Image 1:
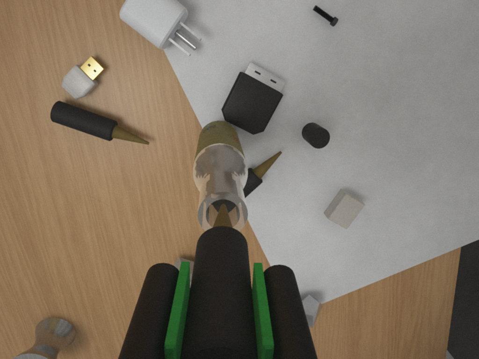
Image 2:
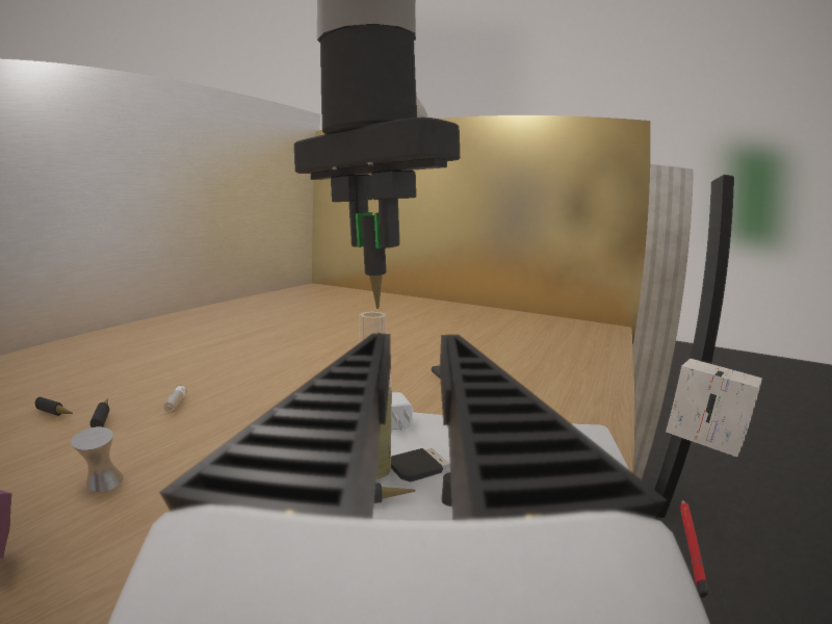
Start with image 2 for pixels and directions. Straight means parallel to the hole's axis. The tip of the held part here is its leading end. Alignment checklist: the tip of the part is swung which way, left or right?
right
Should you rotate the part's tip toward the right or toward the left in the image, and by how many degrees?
Toward the left, 4°
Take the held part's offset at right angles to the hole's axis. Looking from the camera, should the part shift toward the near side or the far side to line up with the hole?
Near side
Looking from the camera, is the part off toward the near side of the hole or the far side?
Far side
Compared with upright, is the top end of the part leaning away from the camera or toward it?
toward
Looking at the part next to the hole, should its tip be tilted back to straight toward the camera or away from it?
Its tip should be tilted back toward the camera.
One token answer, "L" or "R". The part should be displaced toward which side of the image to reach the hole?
L
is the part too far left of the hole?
no
